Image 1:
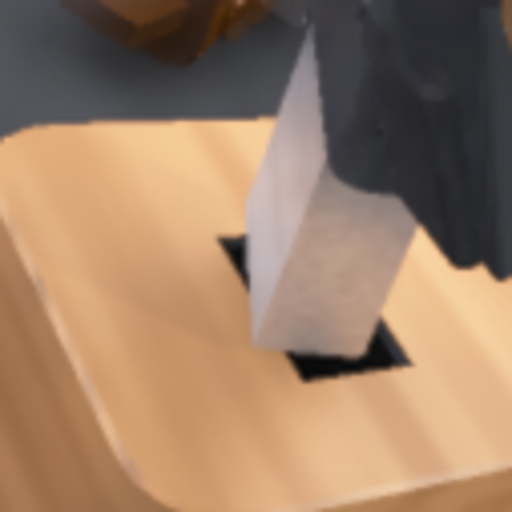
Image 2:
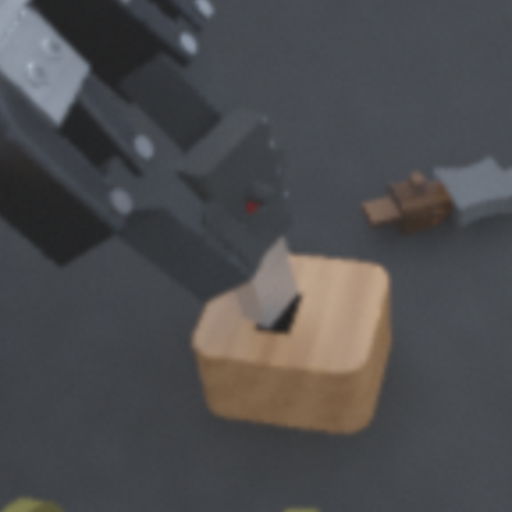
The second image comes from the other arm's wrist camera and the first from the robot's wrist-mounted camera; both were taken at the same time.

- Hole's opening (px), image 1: x=313, y=300
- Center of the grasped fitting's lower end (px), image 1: x=299, y=283
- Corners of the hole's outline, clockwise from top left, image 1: x=225, y=241, x=320, y=233, x=404, y=361, x=306, y=375
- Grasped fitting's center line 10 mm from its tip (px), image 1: x=342, y=177
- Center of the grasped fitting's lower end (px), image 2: x=271, y=305
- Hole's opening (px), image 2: x=279, y=311
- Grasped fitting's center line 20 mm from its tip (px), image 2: x=252, y=244
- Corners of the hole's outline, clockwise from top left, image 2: x=270, y=291, x=301, y=294, x=287, y=333, x=256, y=329
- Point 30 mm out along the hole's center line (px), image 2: x=266, y=212
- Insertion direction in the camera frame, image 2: [-0.02, 0.72, 0.69]
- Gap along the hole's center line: 1.7 mm
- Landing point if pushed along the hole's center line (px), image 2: x=272, y=310
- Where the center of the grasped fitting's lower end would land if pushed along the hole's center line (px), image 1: x=291, y=302
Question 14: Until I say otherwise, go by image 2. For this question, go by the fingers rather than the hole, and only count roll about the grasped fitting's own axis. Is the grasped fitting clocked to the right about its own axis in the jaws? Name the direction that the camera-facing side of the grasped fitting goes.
No
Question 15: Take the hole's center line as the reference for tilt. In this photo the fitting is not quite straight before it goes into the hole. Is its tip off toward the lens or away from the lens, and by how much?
Away from the lens, 2.0°
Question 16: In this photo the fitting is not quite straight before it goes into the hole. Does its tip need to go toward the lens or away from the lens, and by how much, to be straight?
Toward the lens, 2.0°
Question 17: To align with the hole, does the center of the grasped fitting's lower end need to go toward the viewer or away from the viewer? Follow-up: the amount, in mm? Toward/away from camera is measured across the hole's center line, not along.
0.7 mm toward
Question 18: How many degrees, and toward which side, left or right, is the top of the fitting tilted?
7.1 degrees, left
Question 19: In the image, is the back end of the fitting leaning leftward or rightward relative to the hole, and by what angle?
Leftward, 7.1°
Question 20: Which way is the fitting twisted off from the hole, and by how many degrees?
Clockwise, 20.4°
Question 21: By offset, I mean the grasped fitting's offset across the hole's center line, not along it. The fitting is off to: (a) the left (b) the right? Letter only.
a
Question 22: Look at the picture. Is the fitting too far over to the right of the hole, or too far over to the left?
left
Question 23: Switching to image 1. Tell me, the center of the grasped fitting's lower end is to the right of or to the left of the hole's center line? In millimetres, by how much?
1.3 mm left
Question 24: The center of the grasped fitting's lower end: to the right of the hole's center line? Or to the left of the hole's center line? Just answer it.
Left
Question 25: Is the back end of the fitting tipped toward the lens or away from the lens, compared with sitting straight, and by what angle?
Toward the lens, 7.2°
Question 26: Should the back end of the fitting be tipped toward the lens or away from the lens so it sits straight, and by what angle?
Away from the lens, 7.2°
